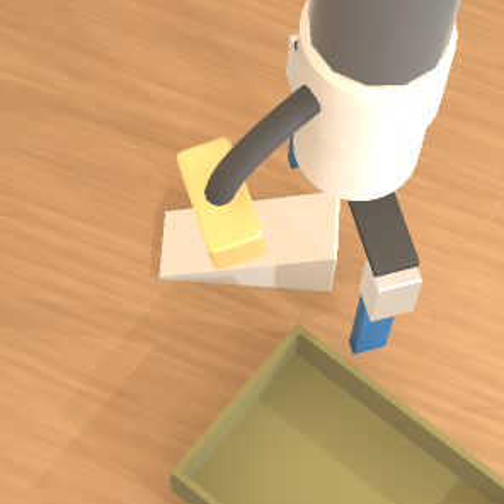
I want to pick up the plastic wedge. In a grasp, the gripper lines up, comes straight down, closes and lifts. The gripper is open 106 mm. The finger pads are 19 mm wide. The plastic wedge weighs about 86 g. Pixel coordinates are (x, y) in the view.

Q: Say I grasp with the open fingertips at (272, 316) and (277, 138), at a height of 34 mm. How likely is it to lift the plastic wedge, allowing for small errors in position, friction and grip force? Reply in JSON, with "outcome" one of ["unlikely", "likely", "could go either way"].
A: {"outcome": "unlikely"}
